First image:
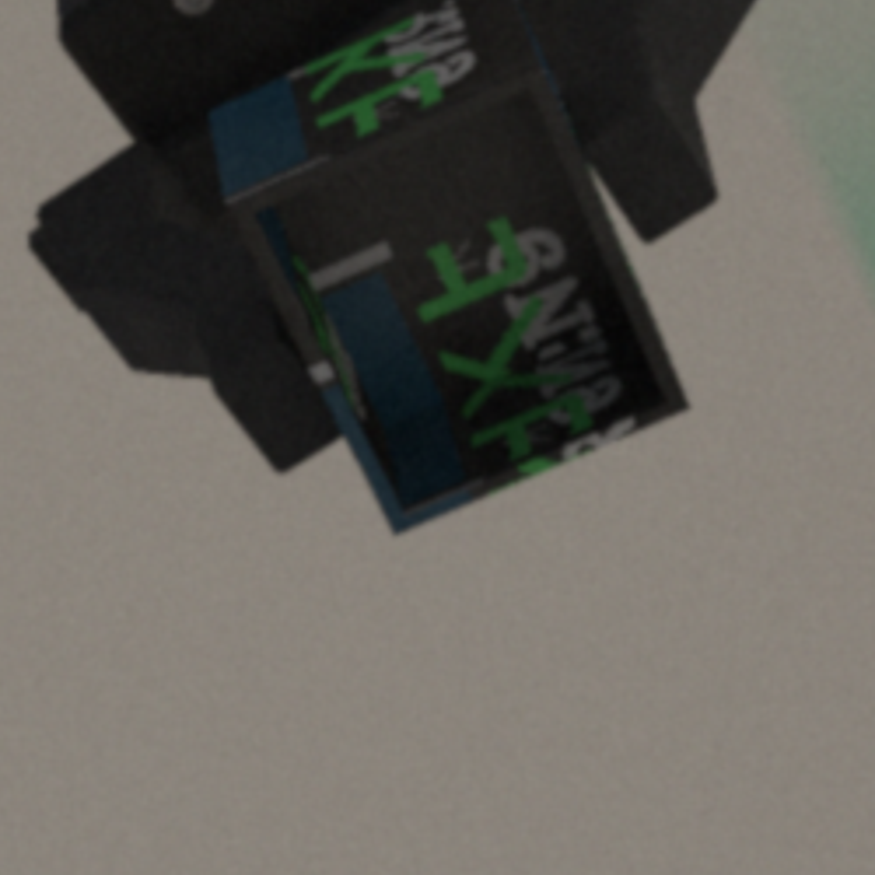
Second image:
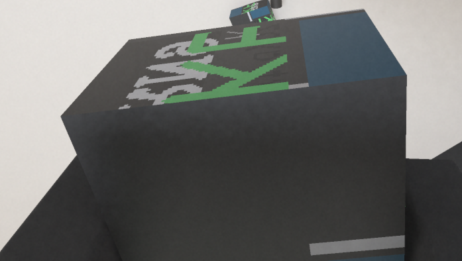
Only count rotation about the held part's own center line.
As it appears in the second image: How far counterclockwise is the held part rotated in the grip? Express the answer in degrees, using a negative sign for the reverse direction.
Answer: 10
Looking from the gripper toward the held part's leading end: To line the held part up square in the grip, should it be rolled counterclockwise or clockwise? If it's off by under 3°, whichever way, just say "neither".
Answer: clockwise
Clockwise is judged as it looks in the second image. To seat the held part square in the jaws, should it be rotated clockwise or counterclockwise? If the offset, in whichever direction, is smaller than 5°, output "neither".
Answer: clockwise
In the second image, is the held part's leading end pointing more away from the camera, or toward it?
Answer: away
